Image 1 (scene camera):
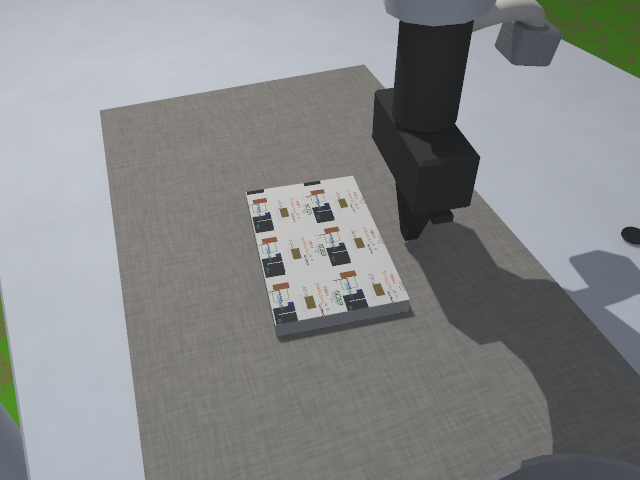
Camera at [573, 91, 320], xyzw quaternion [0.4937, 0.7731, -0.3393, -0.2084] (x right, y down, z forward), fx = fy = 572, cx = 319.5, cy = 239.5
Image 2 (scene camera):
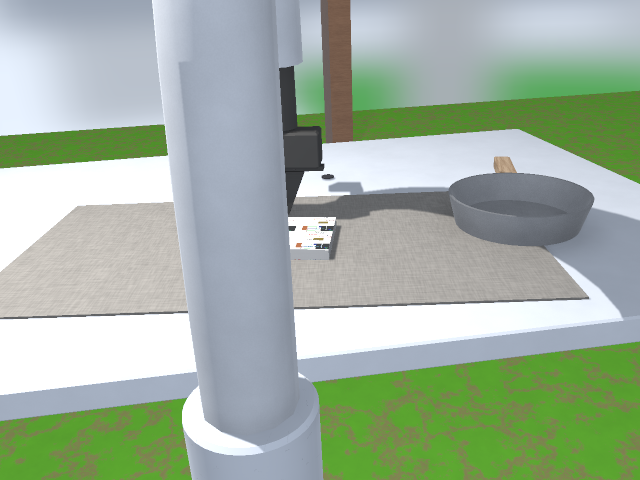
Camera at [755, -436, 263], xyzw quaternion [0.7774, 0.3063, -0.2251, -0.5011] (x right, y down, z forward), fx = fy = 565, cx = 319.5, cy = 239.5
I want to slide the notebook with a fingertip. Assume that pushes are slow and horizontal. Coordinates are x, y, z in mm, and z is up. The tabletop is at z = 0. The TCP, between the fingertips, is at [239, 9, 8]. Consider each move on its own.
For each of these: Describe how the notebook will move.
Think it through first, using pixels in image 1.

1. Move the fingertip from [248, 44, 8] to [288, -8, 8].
Center of mass: [319, 246]
Path: [448, 256] to [367, 270]
Looking along the push, its line passes 36 mm left of the center of mass.
Pushing on the left turns it clockwise.
Answer: It slides, and turns clockwise by about 10° (seen from above).

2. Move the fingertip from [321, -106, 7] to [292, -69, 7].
Center of mass: [319, 246]
Path: [232, 262] to [292, 251]
Looking along the push, its line passes 1 mm right of the center of mass.
That leaves almost no lever to turn it.
Answer: It slides along with almost no turn.

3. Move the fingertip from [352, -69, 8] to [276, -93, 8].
Center of mass: [319, 246]
Path: [255, 303] to [275, 230]
Looking along the push, its line passes 38 mm left of the center of mass.
Pushing on the left turns it clockwise.
Answer: It slides, and turns clockwise by about 10° (seen from above).
